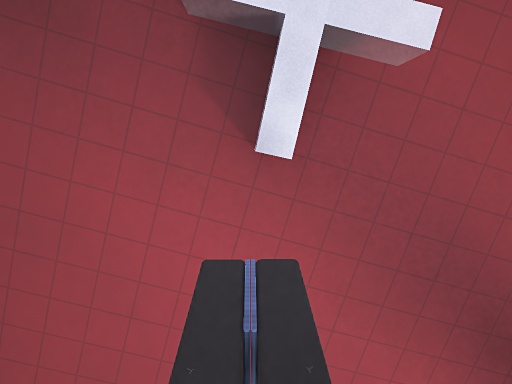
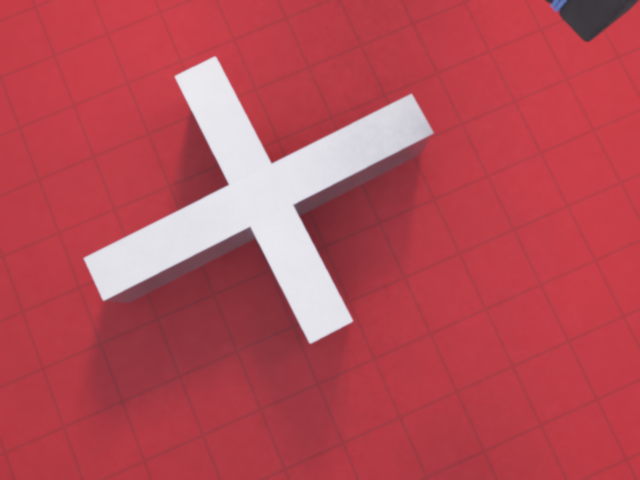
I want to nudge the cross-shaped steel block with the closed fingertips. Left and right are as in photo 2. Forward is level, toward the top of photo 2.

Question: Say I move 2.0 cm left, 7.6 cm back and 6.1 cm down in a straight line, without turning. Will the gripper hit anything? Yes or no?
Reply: No
